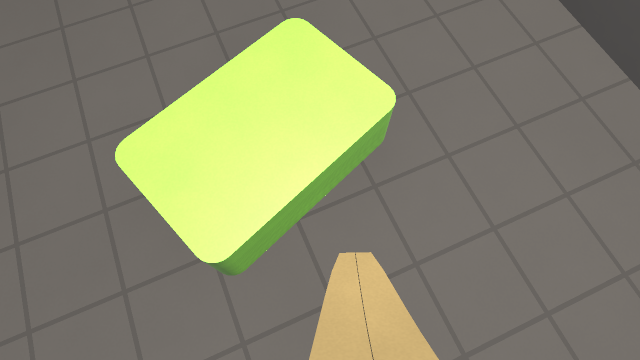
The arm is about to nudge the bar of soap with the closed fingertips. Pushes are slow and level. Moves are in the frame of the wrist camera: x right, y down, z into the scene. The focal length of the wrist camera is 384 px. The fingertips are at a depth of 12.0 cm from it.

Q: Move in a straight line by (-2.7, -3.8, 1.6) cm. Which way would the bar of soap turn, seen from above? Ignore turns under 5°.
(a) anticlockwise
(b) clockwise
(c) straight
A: c

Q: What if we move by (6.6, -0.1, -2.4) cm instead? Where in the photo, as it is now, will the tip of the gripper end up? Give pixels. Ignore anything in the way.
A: (626, 283)

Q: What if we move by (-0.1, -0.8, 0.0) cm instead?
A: (350, 240)
